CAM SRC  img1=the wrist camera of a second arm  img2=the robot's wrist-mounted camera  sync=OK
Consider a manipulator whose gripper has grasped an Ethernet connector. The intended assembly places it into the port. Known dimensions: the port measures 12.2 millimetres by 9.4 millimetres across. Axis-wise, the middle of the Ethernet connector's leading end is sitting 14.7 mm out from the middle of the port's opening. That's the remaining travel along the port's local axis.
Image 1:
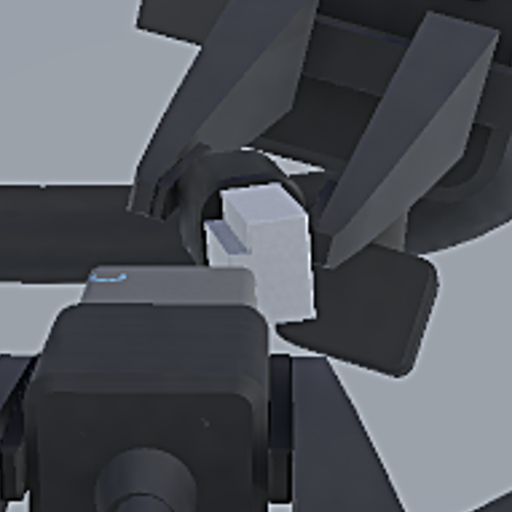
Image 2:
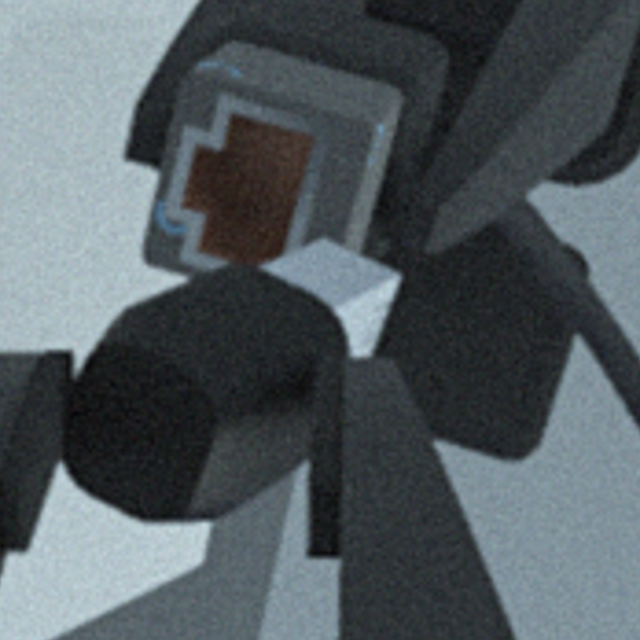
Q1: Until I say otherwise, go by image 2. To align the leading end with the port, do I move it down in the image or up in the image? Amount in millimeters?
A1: Up, 6.3 mm

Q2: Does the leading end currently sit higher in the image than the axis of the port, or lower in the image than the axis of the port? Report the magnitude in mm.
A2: Lower, 6.3 mm

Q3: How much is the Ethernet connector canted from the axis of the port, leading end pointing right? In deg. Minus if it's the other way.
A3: 12

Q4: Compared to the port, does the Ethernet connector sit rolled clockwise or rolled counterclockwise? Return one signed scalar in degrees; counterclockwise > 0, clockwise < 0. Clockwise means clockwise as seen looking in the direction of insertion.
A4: -5

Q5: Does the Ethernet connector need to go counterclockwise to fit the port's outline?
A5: Yes
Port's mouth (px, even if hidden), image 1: (173, 349)
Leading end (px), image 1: (281, 271)
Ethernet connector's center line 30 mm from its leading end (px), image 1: (229, 204)
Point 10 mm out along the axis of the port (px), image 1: (178, 318)
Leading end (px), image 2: (337, 324)
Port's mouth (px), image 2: (254, 195)
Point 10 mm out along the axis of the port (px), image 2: (228, 222)
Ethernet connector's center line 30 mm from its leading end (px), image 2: (166, 417)
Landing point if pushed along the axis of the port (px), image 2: (368, 276)
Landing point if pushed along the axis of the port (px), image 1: (281, 312)

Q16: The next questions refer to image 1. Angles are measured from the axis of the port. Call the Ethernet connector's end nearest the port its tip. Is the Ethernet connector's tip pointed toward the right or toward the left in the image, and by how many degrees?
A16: Toward the right, 12°
